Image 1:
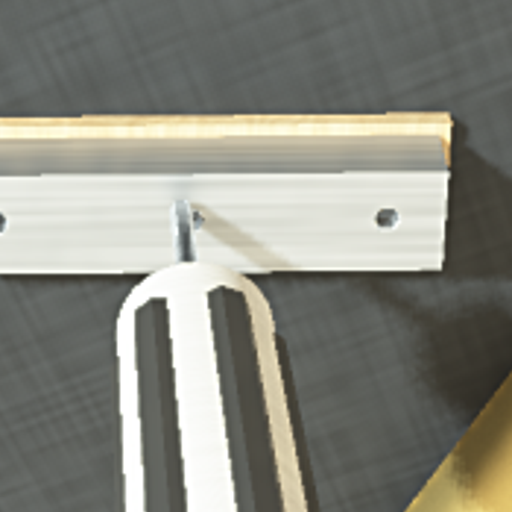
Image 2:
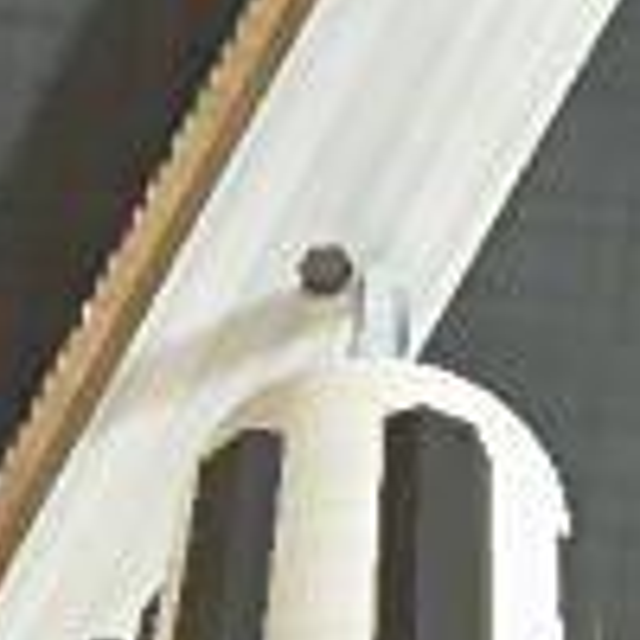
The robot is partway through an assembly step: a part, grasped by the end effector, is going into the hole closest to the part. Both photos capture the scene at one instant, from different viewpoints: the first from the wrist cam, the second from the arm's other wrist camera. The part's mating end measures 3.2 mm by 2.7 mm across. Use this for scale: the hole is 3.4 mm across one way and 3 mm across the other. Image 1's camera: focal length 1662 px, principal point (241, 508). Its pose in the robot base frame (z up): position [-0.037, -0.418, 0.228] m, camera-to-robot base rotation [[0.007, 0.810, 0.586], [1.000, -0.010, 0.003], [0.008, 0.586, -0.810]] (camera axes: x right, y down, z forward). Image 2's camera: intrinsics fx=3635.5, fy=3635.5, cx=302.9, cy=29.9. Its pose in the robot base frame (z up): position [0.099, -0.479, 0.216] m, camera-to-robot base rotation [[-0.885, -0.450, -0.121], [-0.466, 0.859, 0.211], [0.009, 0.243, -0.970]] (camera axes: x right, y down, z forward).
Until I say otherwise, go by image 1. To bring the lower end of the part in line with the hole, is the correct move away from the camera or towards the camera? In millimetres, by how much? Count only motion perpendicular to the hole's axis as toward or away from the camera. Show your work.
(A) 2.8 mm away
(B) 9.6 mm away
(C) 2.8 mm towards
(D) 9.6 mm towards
Image 1: tip at (180, 209), hole at (191, 221)
Image 2: tip at (381, 286), hole at (324, 273)
Let g be the gap along the axis, d the offset away from image 1's camera, and s the offset to the right in image 1
s ≈ -1.6 mm
In image 1 it looks -1.6 mm out along the axis: 0.44 g + 0.9 d + 0.01 s = -1.6
In image 2 it looks 0.9 mm out along the axis: 0.31 g - 0.53 d + 0.79 s = 0.9
Solving: g = 2.2 mm, d = -2.8 mm
Final answer: A
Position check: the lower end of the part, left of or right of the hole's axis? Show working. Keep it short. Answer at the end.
Tip at (180, 209), hole at (191, 221)
Gap along the axis ≈ 2.1 mm
Pushed straight in, it lands at (181, 202)
Its miss has a component of 11.2 px left
Scale that way ≈ 7.17 px/mm
Offset = 11.2 / 7.17 = 1.6 mm
Final answer: left
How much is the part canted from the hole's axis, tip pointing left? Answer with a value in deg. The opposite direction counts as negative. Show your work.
Tip at (180, 209)
50 mm back along its center line: (204, 408)
If it were straight, that would be at (171, 404)
The difference has a component of 33.6 px right
At about 8.8 px/mm, that's 33.6 / 8.8 = 3.8 mm
Its rear end leans asin(3.8 / 50) = 4° that way, so its tip points left
Final answer: 4
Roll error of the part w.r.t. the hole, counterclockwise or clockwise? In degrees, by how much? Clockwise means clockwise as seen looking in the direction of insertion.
Can't tell exactly from this view: probably between 8 deg clockwise and 21 deg counterclockwise. A closer look or another angle would help.
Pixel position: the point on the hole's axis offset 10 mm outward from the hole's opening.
(190, 254)
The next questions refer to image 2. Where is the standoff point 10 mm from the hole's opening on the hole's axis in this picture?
(327, 329)
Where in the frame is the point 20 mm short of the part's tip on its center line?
(375, 429)
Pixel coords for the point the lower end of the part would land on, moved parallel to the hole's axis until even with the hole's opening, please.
(380, 275)
